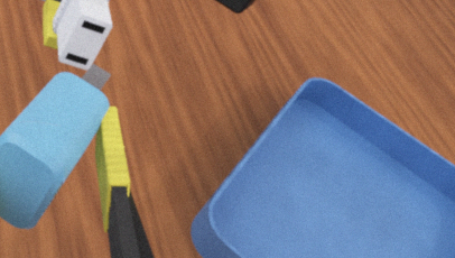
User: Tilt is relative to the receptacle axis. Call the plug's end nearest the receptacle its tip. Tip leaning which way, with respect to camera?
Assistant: Away from the camera.
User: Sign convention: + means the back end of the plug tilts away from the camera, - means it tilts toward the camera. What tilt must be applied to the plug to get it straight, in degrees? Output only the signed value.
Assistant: +10
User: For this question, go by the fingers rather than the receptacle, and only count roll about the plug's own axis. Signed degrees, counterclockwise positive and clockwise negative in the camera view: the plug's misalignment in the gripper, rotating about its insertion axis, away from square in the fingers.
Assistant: -22°
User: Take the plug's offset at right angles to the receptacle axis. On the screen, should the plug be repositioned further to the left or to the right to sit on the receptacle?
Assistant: It should be repositioned further to the left.
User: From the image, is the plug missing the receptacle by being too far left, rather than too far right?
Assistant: No
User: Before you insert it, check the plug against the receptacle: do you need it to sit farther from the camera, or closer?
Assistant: Closer
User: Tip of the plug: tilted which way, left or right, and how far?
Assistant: 25° to the right
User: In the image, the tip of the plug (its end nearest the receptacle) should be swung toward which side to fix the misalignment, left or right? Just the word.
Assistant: left
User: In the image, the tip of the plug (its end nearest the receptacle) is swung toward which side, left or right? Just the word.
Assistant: right
